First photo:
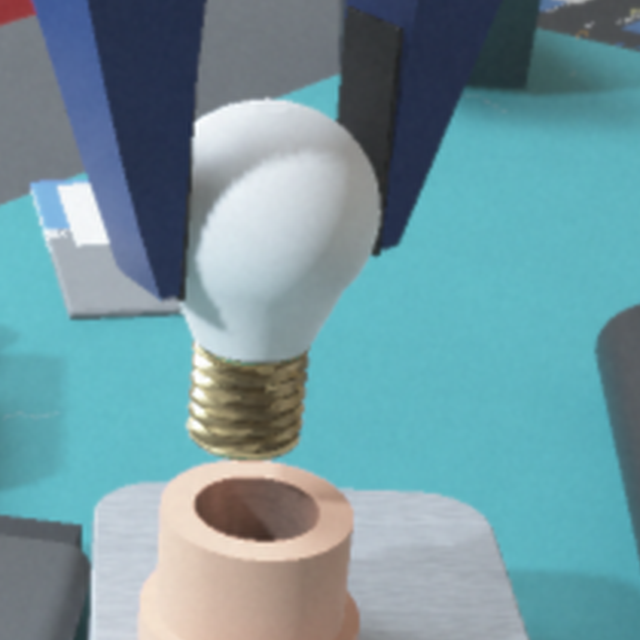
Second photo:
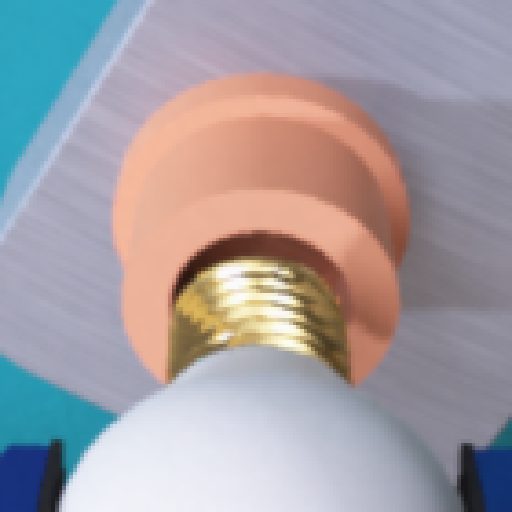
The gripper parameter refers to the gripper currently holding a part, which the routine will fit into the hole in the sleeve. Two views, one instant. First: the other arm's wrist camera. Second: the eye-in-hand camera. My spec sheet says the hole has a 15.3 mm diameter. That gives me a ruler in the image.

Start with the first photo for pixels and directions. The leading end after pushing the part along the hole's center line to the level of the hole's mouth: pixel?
(239, 495)
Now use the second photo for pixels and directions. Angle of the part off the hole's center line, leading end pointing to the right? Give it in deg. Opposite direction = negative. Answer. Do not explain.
-1
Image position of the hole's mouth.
(260, 307)
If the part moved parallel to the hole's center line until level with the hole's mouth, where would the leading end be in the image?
(258, 273)
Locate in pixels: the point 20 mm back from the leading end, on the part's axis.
(260, 472)
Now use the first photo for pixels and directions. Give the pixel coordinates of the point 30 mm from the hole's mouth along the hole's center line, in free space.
(273, 291)
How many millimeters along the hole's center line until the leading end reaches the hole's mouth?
9 mm
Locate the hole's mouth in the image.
(256, 508)
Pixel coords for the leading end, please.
(243, 435)
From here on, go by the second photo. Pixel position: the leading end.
(258, 325)
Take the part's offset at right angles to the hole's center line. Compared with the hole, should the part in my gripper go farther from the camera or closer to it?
It should go farther from the camera.
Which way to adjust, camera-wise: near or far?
Far.
